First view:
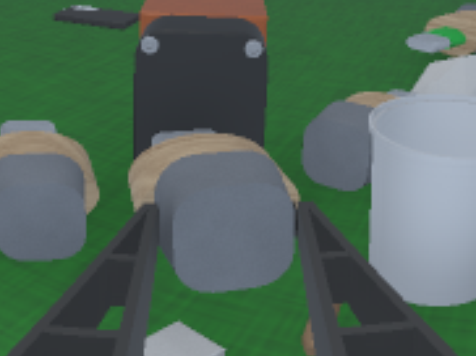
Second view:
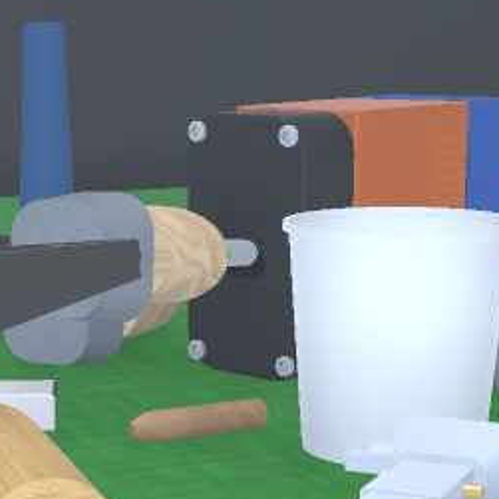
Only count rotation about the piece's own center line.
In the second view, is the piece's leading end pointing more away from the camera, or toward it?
Away
